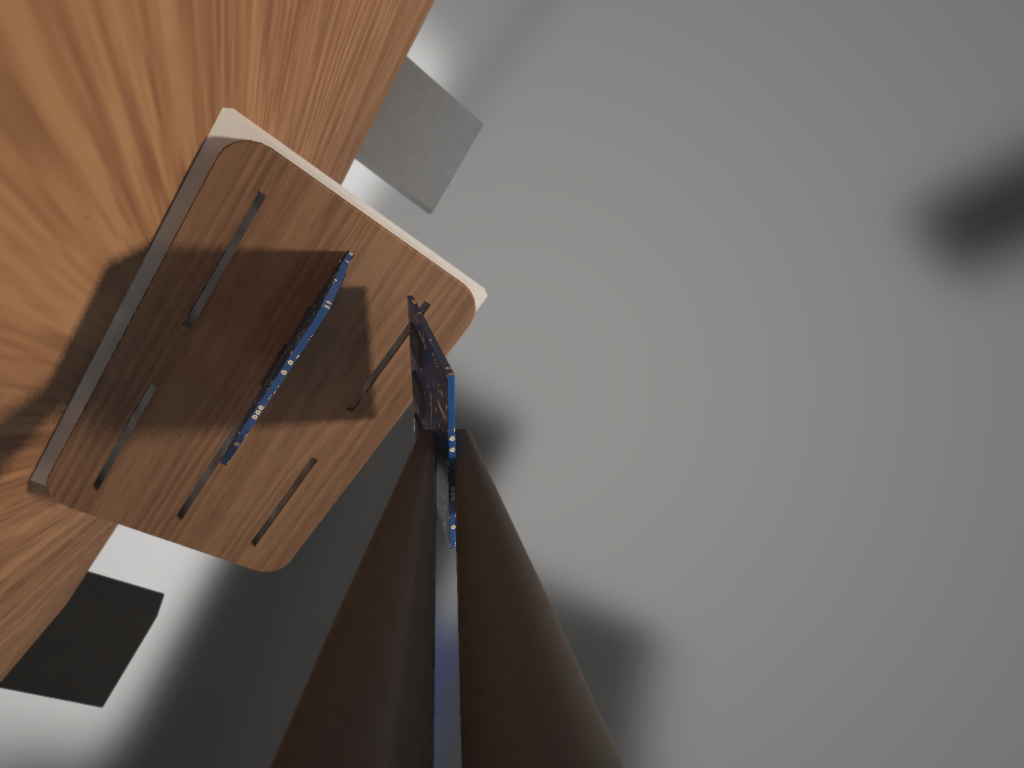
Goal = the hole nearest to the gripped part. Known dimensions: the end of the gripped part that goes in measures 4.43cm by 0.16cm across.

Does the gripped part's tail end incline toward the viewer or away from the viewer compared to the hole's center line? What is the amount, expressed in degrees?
toward, 1°
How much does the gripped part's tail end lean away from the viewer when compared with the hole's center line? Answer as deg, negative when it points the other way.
-1
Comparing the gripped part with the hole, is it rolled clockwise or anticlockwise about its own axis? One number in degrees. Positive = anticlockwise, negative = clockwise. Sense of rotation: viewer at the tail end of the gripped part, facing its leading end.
+36
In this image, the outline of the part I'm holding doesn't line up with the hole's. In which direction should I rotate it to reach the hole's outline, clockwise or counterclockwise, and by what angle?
Clockwise, 36°.
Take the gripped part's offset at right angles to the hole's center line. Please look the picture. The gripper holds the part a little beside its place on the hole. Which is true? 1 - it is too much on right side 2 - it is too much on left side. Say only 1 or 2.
1
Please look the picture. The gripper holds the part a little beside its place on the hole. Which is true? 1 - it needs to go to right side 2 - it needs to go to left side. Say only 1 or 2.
2
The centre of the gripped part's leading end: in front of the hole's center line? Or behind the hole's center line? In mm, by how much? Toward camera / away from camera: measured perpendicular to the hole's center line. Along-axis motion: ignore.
in front, 1.7 mm
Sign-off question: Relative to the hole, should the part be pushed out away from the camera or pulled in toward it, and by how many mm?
Out away from the camera, 1.7 mm
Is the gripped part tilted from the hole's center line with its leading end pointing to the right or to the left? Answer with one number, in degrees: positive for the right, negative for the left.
-8
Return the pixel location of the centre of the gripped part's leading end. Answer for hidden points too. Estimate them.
(413, 367)
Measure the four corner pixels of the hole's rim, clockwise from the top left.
(424, 300), (430, 304), (352, 412), (346, 409)
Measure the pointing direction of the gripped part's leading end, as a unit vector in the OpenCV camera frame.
[-0.32, -0.44, 0.84]
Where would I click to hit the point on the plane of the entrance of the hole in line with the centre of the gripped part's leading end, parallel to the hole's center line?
(413, 355)
